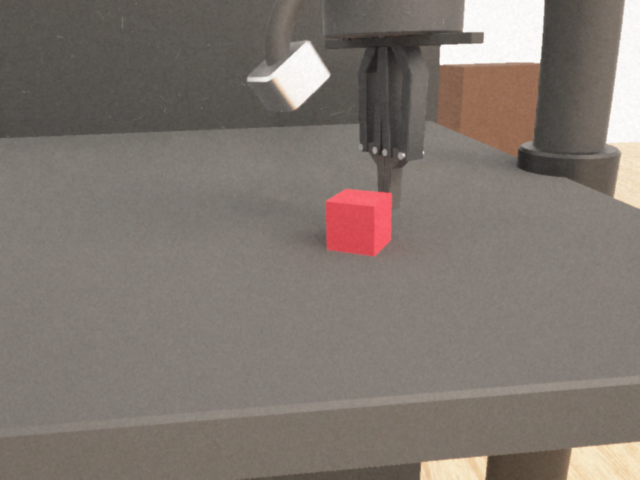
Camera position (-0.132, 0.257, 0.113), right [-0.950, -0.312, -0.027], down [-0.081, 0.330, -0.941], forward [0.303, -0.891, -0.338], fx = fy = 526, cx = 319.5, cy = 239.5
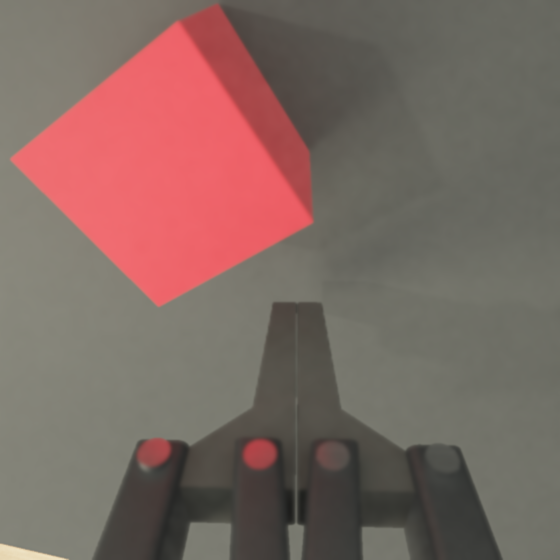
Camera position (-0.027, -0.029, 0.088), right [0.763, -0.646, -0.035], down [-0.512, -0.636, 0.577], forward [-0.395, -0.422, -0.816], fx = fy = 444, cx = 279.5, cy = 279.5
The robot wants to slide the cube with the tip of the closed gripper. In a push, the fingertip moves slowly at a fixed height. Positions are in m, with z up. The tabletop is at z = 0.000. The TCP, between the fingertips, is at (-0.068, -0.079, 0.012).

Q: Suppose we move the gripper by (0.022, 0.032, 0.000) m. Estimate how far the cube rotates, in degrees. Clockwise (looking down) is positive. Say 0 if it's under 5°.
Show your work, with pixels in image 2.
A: The push goes from (297, 319) to (278, 150).
In image 2, it goes mostly up.
The center of mass is at (188, 154). Projected to the push's height, it's at (191, 149).
The push's line passes right of the center of mass.
Pushing up, right of the center of mass, turns it counterclockwise.
Answer: -33
